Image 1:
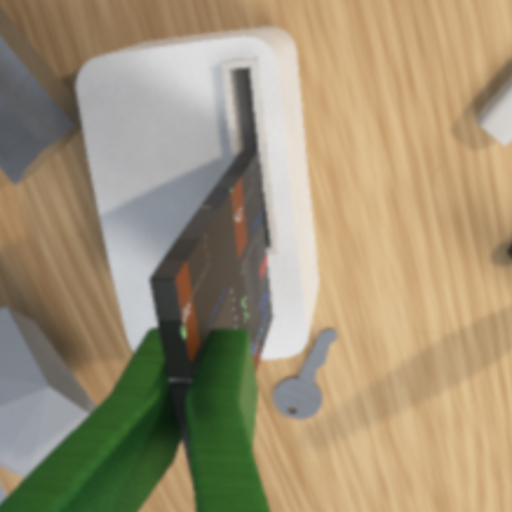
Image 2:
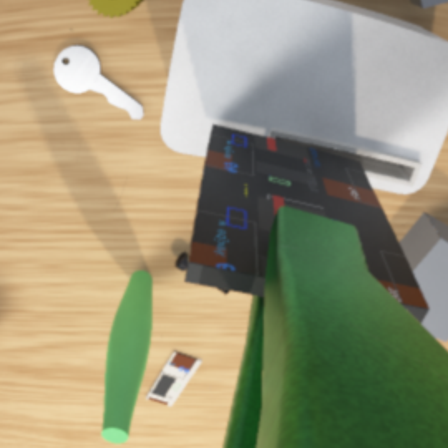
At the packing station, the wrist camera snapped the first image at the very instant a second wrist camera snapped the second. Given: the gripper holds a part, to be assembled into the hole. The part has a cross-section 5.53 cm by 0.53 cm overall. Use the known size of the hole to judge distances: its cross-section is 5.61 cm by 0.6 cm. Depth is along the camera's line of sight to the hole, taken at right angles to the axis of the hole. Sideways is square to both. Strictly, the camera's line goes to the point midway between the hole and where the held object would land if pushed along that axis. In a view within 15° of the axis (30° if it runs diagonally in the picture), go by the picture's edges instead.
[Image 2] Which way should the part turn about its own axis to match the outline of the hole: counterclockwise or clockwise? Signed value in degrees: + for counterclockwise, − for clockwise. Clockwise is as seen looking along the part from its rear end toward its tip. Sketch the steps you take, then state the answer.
Across its tip, its midline runs from (210, 130) to (357, 167)
Matched to the hole, that would run from (209, 133) to (358, 164)
So it's rolled about 3° clockwise
=> 3
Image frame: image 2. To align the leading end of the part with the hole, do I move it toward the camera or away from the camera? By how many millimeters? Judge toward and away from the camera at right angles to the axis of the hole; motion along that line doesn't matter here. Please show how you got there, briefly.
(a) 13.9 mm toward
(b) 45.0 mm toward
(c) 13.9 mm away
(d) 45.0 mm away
Image 2: tip at (285, 148), hole at (346, 159)
Image 1: tip at (257, 238), hole at (249, 161)
Let g be the gap along the axis, d the offset away from image 2's camera, and s the offset to the right in image 2
s ≈ -19.3 mm
In image 2 it looks -13.2 mm out along the axis: 0.46 g + 0.88 d + 0.1 s = -13.2
In image 1 it looks 17.7 mm out along the axis: 0.31 g - 0.92 d - 0.22 s = 17.7
Solving: g = 2.1 mm, d = -13.9 mm
=> c
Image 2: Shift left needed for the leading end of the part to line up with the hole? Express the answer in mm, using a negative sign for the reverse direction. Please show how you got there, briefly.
Tip at (285, 148), hole at (346, 159)
Gap along the axis ≈ 2.0 mm
Pushed straight in, it lands at (285, 146)
Its miss has a component of 52.5 px left
Scale that way ≈ 2.72 px/mm
Offset = 52.5 / 2.72 = 19.3 mm
=> -19.3
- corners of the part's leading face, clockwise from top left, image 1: (240, 151), (258, 150), (273, 317), (257, 317)
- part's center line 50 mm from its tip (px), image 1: (221, 318)
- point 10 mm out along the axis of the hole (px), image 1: (243, 170)
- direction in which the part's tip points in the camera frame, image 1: [-0.01, -0.47, 0.88]
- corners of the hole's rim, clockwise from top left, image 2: (275, 137), (415, 167), (410, 181), (271, 152)
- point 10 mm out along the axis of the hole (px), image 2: (352, 171)
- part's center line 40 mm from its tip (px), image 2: (295, 200)
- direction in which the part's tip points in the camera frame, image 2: [-0.10, -0.59, 0.80]
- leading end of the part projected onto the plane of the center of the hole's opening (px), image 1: (258, 235)
